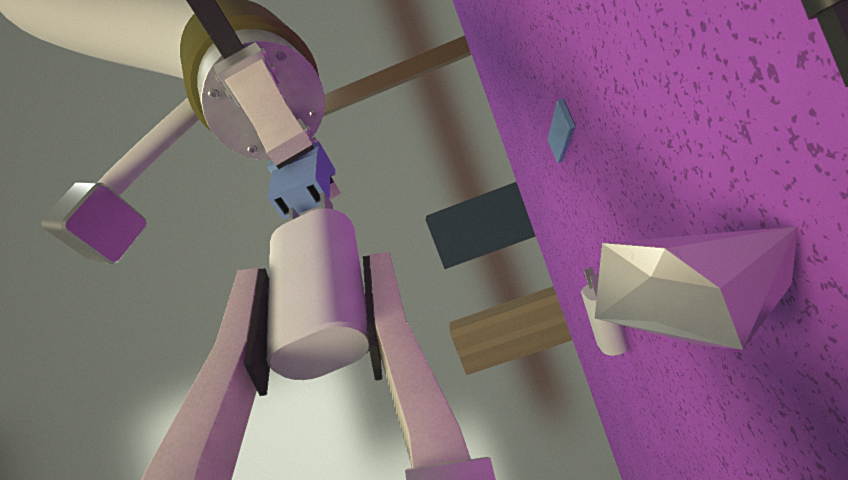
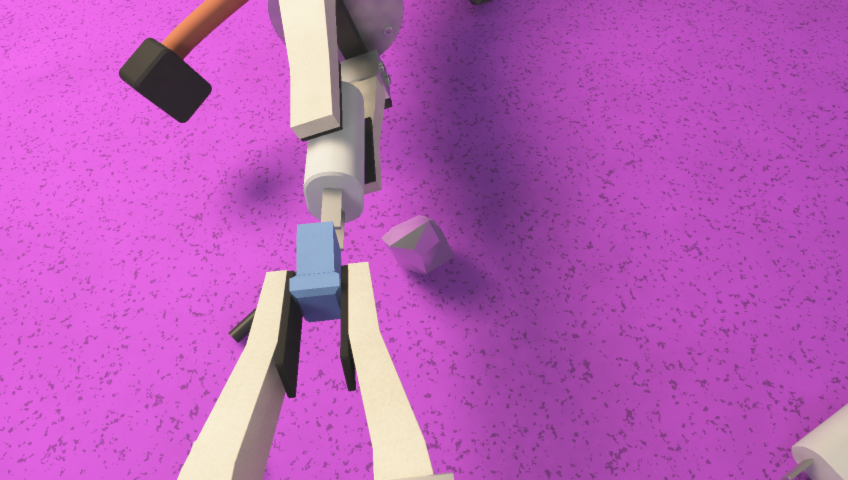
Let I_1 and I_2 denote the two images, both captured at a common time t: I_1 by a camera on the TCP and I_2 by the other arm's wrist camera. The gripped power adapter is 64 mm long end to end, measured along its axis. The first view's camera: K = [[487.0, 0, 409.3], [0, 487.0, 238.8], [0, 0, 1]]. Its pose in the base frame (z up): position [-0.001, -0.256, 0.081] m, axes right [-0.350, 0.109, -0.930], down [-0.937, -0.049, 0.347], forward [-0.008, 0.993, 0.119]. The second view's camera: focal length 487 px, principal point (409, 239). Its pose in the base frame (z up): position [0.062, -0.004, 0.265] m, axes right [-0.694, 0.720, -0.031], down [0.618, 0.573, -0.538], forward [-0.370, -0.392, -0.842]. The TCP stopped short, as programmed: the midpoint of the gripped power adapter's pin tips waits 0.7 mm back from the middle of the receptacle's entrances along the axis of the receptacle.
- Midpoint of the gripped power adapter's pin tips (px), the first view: (310, 205)
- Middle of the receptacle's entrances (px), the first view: (298, 199)
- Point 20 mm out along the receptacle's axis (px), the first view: (295, 236)
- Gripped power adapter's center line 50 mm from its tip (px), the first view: (317, 314)
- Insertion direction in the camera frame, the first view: [-0.11, -0.65, 0.75]
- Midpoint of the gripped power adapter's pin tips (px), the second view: (332, 240)
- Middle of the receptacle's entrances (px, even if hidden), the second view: (320, 238)
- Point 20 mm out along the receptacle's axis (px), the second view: (319, 188)
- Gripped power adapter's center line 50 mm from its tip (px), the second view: (338, 132)
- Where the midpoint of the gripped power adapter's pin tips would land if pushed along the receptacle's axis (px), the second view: (332, 242)
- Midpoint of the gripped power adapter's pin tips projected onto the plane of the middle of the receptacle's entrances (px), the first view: (310, 204)
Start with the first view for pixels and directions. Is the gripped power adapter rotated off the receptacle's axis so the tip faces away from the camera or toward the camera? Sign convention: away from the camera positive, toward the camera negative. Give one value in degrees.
-1
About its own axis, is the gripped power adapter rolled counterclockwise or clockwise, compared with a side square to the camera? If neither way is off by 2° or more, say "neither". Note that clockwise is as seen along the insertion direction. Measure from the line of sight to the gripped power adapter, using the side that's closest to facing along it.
Counterclockwise
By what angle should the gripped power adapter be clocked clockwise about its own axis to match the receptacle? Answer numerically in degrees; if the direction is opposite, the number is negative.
3
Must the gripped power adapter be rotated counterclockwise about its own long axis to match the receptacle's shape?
No
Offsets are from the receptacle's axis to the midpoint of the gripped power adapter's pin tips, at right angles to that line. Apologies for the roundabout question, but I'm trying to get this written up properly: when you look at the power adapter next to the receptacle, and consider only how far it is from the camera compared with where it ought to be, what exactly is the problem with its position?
It's too far from the camera
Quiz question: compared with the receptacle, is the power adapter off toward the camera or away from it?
Away from it
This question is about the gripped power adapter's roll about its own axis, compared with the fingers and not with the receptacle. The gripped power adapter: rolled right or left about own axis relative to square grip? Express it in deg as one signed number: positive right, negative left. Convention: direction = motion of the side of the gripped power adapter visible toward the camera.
-21
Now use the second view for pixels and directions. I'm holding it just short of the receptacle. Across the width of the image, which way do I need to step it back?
To the left.
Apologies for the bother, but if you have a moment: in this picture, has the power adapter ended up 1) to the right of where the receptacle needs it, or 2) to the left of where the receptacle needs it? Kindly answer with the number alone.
1
